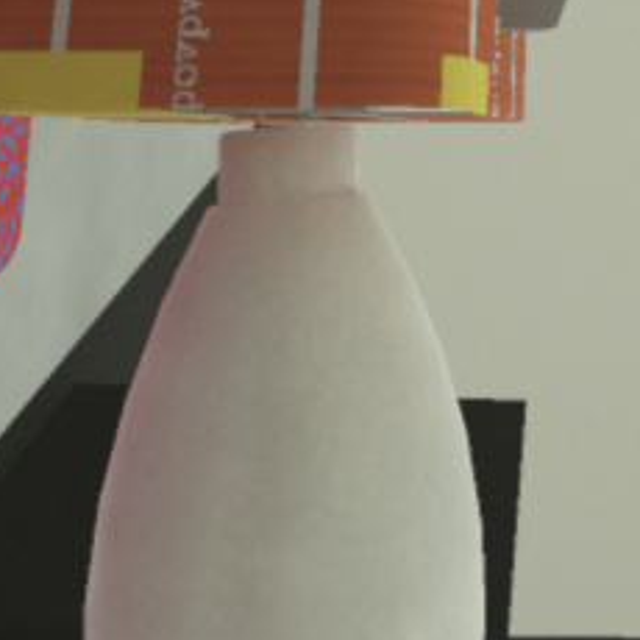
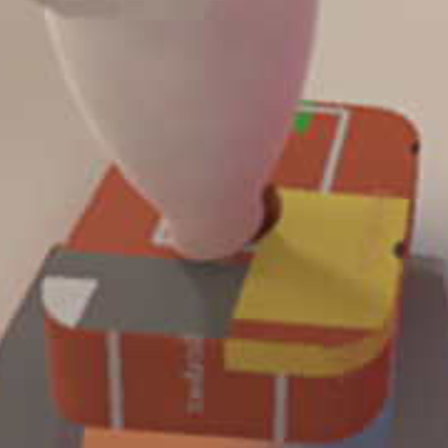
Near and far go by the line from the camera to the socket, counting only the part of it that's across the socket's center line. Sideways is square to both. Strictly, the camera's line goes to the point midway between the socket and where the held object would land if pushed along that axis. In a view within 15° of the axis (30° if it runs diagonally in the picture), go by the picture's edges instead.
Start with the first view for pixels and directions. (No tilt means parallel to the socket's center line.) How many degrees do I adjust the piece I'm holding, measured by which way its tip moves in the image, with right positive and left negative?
4.5°
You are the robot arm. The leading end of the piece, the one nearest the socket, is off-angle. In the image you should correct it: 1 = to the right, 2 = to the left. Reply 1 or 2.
1
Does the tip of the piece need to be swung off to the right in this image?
Yes.
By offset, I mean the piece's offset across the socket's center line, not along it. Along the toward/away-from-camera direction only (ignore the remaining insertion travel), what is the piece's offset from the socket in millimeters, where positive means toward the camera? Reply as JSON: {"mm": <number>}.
{"mm": 4}
